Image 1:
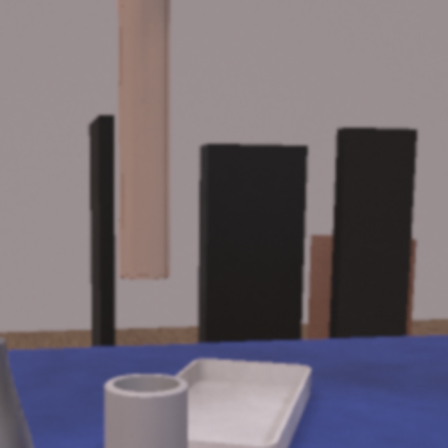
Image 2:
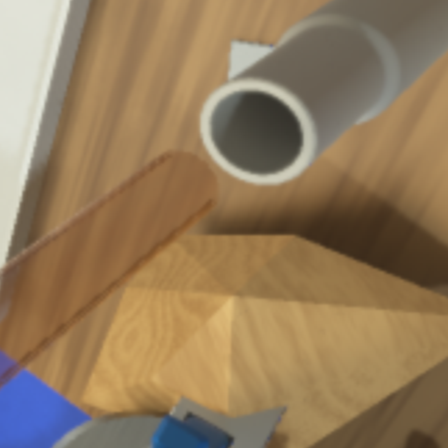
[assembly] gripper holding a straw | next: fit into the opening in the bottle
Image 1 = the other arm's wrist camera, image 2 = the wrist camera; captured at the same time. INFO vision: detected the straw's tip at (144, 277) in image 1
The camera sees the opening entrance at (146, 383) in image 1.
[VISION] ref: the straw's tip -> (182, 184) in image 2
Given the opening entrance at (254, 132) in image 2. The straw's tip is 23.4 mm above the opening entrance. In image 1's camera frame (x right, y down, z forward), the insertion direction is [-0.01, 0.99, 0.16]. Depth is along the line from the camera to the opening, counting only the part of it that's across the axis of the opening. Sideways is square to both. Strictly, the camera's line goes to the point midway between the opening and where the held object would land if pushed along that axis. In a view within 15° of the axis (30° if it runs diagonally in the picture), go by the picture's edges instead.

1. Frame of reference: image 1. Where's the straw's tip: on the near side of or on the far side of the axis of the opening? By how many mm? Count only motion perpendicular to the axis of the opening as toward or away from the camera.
0.3 mm to the far side
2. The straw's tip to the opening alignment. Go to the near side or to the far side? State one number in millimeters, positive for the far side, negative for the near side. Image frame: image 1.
-0.3
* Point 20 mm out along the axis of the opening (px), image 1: (146, 292)
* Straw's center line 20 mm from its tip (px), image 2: (110, 240)
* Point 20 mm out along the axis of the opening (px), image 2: (196, 178)
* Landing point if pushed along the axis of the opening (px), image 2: (252, 129)
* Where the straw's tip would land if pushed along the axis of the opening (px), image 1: (144, 383)
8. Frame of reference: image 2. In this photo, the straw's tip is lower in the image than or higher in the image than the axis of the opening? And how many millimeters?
0.6 mm higher
